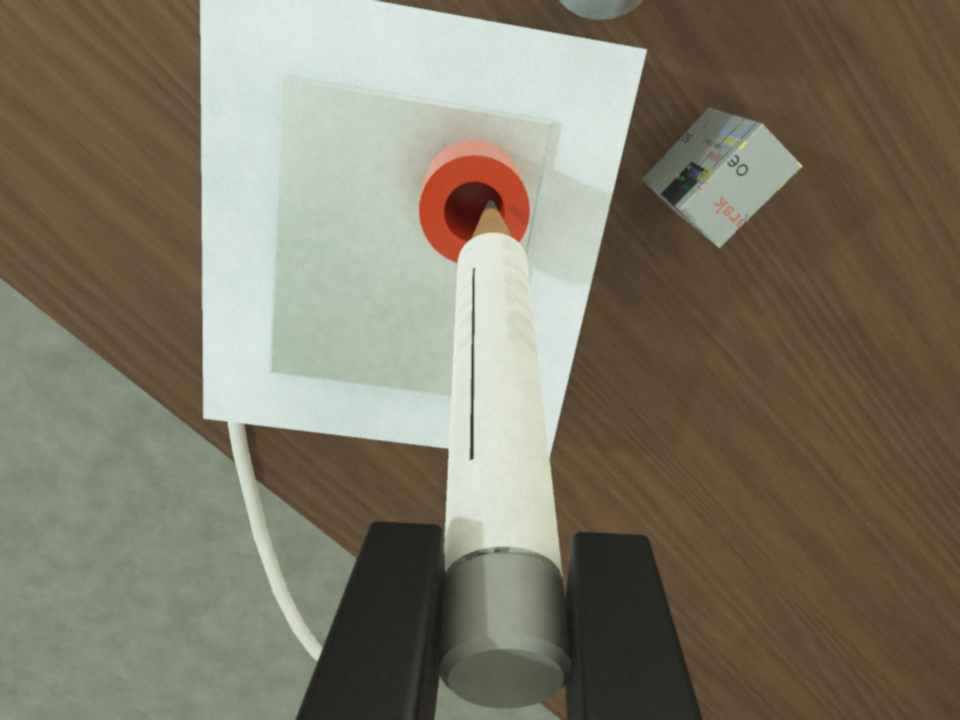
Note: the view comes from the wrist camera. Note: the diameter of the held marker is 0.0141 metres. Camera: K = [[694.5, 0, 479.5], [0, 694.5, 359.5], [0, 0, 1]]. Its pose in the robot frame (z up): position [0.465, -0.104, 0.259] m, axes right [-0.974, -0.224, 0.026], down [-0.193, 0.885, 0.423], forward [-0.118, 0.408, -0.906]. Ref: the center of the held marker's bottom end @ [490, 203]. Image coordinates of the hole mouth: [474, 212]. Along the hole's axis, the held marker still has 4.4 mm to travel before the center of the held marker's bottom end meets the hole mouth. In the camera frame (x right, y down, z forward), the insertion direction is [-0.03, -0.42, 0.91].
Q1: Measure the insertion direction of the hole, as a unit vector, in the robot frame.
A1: [0.00, 0.00, -1.00]
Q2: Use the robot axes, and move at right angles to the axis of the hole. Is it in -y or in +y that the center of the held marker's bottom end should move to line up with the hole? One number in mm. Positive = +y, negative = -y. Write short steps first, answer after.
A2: Move right ≈ -3.8 mm, along [-0.97, -0.22, 0.00]
Move down in the image ≈ 3.2 mm, along [-0.22, 0.97, 0.00]
y: -3.8 × -0.22 + 3.2 × 0.97 = 3.9 mm
Answer: +3.9
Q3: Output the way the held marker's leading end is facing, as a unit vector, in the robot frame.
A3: [0.03, -0.21, -0.98]
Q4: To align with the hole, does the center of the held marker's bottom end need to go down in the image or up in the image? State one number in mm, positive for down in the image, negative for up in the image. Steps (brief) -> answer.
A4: Leading end at [490, 203], hole at [474, 212]
Gap along the axis ≈ 4.4 mm
Pushed straight in, it lands at [489, 199]
Its miss has a component of 13.2 px up in the image
Scale that way ≈ 4.1 px/mm
Offset = 13.2 / 4.1 = 3.2 mm
Answer: +3.2
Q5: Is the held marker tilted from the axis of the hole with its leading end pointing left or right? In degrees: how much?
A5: right, 1°
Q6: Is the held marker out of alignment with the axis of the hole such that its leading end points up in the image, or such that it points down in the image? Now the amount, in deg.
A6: up, 12°
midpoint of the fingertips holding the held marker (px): [505, 580]
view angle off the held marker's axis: 25°
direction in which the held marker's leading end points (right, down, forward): [0.00, -0.61, 0.79]
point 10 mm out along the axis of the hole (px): [475, 222]
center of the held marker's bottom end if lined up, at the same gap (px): [474, 216]
